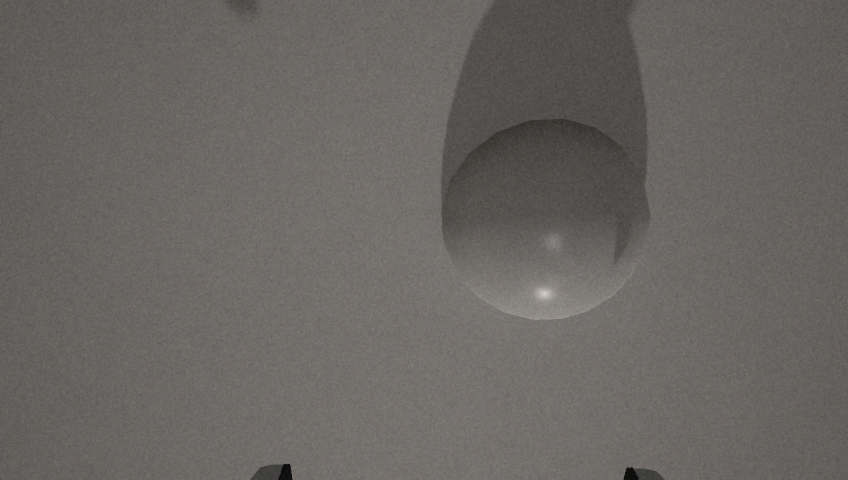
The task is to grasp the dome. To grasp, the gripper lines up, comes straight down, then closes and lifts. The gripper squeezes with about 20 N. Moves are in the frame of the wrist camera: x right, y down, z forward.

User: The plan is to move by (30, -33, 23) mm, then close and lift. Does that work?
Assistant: No.
